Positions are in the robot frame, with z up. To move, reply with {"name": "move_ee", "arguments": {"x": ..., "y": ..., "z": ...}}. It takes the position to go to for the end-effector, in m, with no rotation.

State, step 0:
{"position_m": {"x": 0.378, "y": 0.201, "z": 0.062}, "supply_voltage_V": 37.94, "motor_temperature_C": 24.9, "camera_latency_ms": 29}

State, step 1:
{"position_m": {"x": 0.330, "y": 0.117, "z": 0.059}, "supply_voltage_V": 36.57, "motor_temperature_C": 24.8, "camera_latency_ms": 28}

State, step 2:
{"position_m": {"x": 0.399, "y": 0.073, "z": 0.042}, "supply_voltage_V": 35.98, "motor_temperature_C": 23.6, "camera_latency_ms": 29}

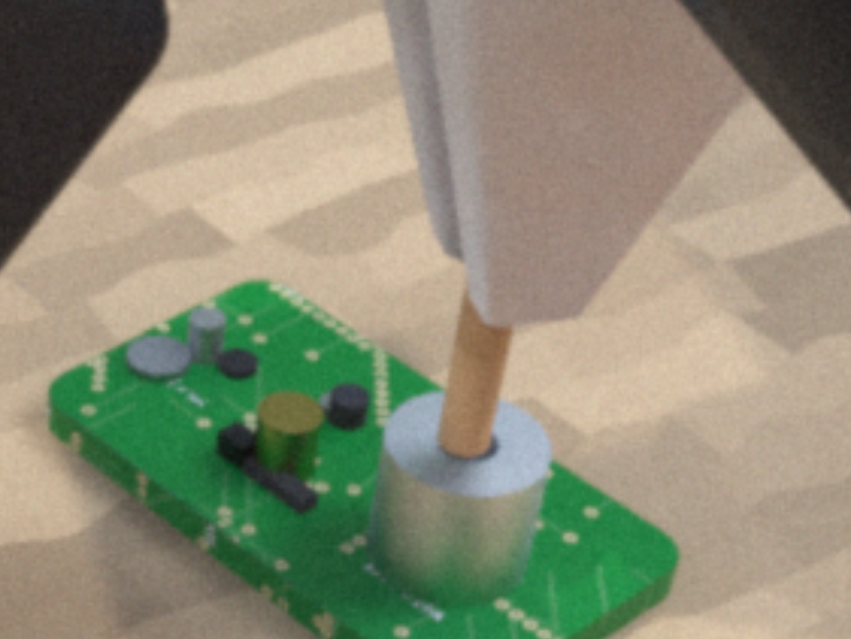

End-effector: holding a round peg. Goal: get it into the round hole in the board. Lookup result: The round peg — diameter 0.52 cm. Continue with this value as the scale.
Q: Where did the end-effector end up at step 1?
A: {"x": 0.330, "y": 0.117, "z": 0.059}
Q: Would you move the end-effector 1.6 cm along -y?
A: {"name": "move_ee", "arguments": {"x": 0.399, "y": 0.057, "z": 0.042}}
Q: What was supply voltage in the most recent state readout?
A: 35.98 V
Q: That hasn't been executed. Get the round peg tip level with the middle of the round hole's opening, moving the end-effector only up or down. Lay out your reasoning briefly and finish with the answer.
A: Now at {"x": 0.399, "y": 0.073, "z": 0.042}
Move by {"x": 0.000, "y": 0.000, "z": -0.002}
x: 0.399 + 0.000 = 0.399
y: 0.073 + 0.000 = 0.073
z: 0.042 - 0.002 = 0.040
Final answer: {"name": "move_ee", "arguments": {"x": 0.399, "y": 0.073, "z": 0.040}}
